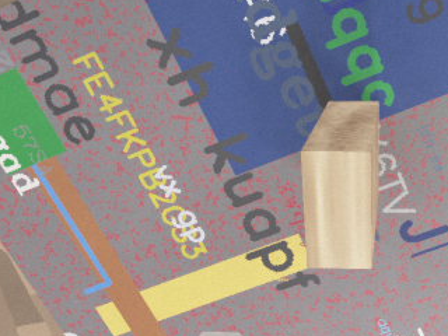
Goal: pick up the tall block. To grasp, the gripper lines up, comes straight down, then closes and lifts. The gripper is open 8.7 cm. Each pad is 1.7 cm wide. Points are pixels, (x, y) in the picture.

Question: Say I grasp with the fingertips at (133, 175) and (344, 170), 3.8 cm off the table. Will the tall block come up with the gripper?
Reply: No
